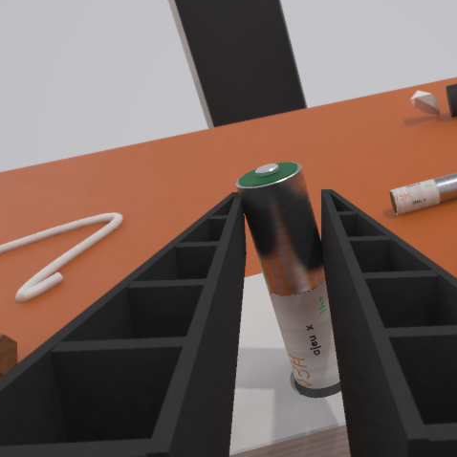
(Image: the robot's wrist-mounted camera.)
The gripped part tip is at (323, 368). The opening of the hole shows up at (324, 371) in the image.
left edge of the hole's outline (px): (293, 381)
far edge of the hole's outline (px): (318, 352)
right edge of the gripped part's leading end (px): (352, 359)
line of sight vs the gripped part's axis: 53°
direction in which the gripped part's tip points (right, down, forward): [0.24, 0.93, 0.28]
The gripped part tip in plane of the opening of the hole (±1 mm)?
yes
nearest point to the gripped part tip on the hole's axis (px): (323, 370)
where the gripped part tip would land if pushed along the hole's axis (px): (323, 369)
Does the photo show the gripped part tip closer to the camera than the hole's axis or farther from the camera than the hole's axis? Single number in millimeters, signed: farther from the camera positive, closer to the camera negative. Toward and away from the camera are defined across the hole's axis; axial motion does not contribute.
1
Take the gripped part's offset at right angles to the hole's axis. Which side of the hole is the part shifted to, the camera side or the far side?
The far side, 1 mm.
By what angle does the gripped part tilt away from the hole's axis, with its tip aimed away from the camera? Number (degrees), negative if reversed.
-1
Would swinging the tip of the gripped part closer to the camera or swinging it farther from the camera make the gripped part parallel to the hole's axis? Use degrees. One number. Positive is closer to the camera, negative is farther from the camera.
-1
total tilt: 1°
